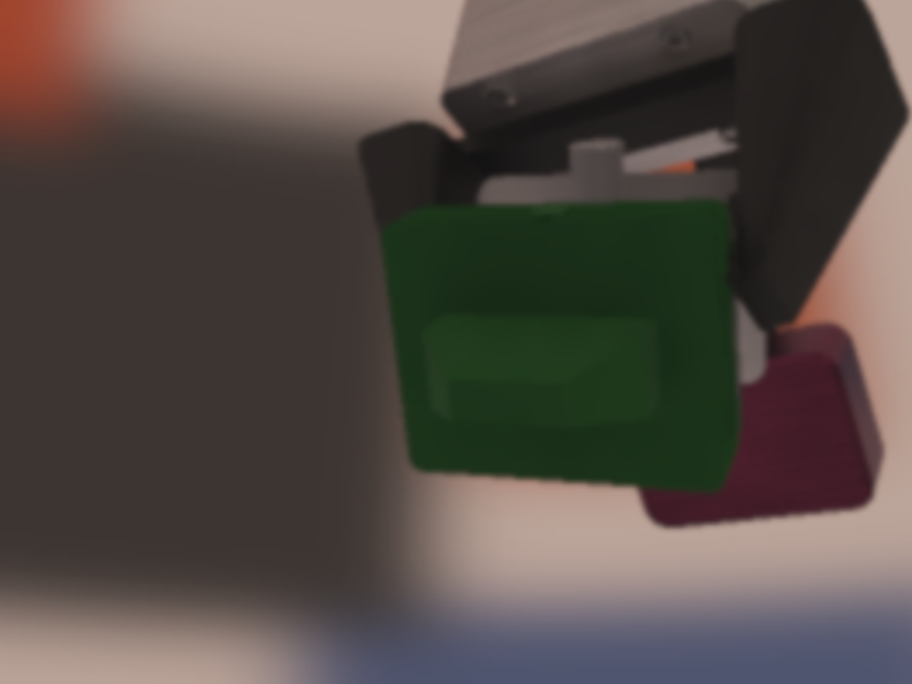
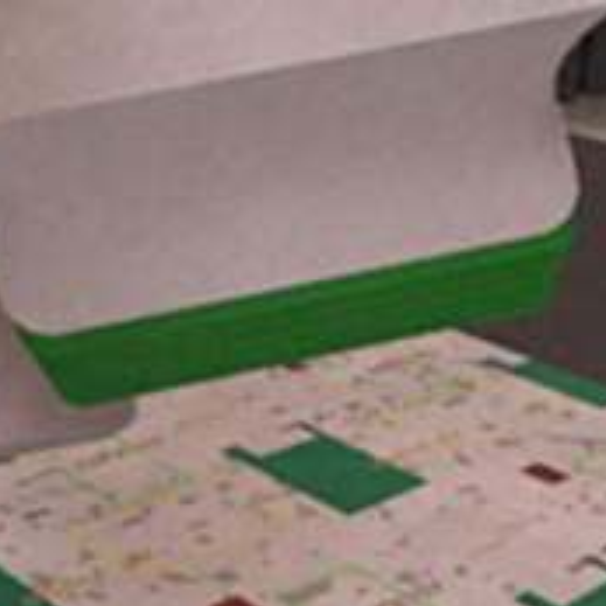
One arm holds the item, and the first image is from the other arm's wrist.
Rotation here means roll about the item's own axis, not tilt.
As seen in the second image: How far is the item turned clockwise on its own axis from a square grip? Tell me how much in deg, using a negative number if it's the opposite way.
-14

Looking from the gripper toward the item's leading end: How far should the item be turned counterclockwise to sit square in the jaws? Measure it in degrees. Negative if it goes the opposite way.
-14

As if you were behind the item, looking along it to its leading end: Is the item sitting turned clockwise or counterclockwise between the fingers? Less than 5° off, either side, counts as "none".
Counterclockwise

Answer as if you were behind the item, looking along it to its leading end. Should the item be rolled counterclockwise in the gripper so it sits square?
No
